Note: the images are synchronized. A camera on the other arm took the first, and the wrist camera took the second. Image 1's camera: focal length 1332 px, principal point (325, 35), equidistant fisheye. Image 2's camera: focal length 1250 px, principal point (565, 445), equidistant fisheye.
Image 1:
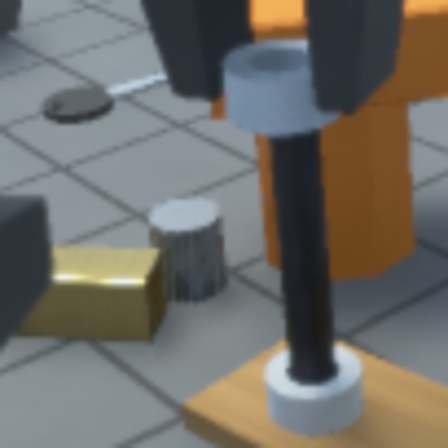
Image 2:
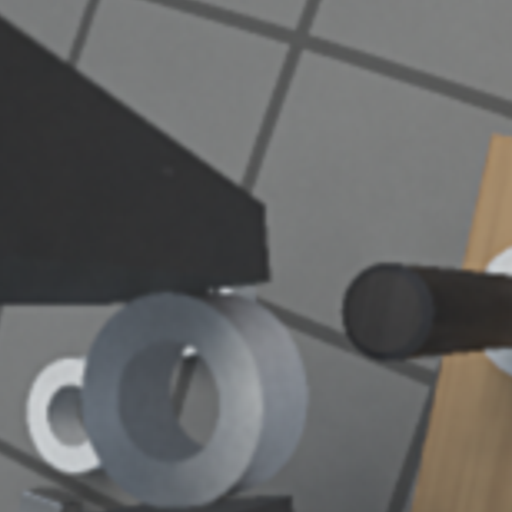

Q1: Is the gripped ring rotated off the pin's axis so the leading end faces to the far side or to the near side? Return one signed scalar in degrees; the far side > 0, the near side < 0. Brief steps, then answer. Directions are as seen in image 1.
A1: Leading end at (284, 111)
10 mm back along its center line: (280, 49)
If it were straight, that would be at (279, 48)
The difference has a component of 0.2 px to the near side
At about 2.37 px/mm, that's 0.2 / 2.37 = 0.1 mm
Its rear end leans asin(0.1 / 10) = 1° that way, so its leading end points to the far side
=> 1

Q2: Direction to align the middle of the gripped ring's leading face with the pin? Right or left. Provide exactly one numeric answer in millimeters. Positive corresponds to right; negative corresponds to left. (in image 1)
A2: 1.2

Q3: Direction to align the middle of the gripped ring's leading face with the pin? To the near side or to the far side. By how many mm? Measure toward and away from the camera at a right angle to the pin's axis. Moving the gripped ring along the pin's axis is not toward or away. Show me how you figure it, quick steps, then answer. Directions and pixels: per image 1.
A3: Image 1: leading end at (284, 111), pin at (292, 108)
Image 2: leading end at (218, 393), pin at (383, 311)
Let g be the gap along the axis, d the offset away from image 1's camera, and s the offset to the right in image 1
s ≈ -1.2 mm
In image 1 it looks -0.4 mm out along the axis: 0.92 g + 0.39 d = -0.4
In image 2 it looks 14.2 mm out along the axis: 0.38 g - 0.78 d - 0.49 s = 14.2
Solving: g = 5.8 mm, d = -14.6 mm
=> 14.6 mm to the far side
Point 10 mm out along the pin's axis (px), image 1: (287, 50)
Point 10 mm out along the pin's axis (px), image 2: (334, 312)
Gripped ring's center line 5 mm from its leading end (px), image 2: (188, 398)
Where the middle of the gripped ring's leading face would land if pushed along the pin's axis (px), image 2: (250, 388)
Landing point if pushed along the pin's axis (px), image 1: (287, 146)
